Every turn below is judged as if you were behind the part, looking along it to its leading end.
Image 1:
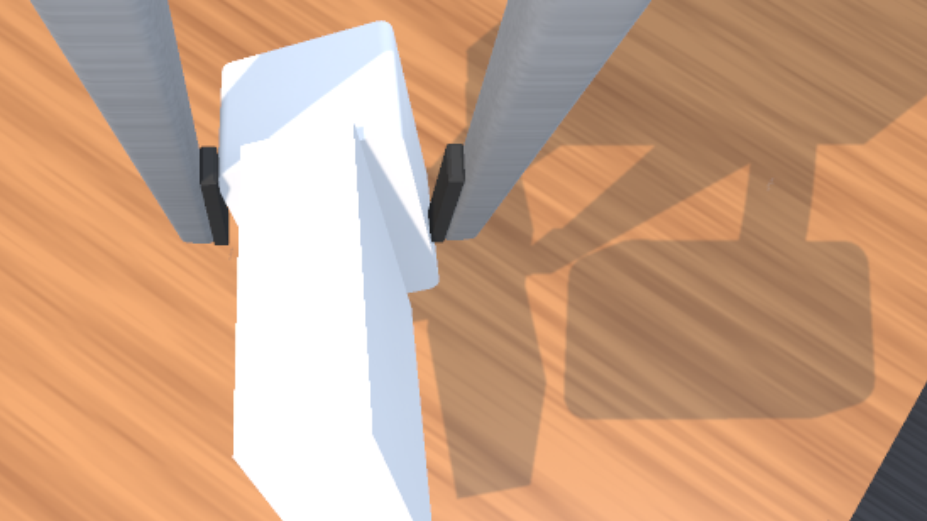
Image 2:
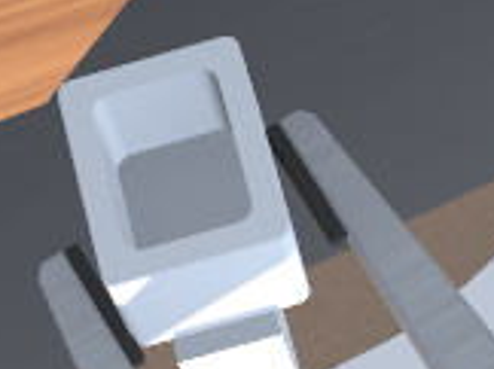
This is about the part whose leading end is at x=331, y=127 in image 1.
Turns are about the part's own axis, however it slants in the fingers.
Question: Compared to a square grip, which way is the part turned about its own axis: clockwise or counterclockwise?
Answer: counterclockwise
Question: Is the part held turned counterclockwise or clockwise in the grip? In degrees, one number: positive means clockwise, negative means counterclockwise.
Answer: -17
